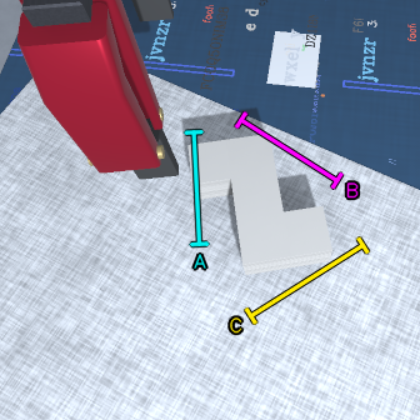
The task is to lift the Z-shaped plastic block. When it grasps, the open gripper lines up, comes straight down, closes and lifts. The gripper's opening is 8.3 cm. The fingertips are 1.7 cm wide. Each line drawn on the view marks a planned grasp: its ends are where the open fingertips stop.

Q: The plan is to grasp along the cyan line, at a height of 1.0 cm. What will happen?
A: It's held firmly, and lifts cleanly.
